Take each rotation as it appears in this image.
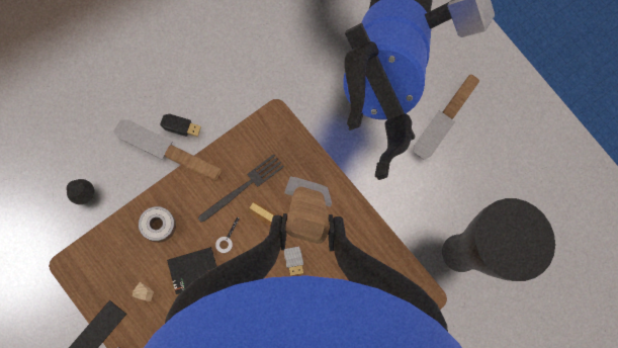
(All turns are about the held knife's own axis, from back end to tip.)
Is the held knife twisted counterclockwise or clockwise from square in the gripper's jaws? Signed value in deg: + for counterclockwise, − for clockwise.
-15
